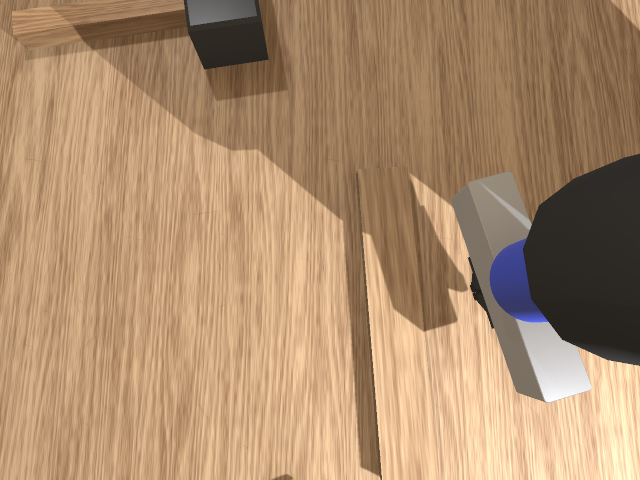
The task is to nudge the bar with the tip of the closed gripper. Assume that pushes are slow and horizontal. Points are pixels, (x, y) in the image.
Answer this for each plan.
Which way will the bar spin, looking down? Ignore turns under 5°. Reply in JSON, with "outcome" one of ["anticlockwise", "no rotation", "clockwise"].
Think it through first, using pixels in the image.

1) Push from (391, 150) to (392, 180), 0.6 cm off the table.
Center of mass: (394, 315)
Looking along the push, its line passes 0.3 cm left of the center of mass.
That leaves almost no lever to turn it.
Answer: {"outcome": "no rotation"}
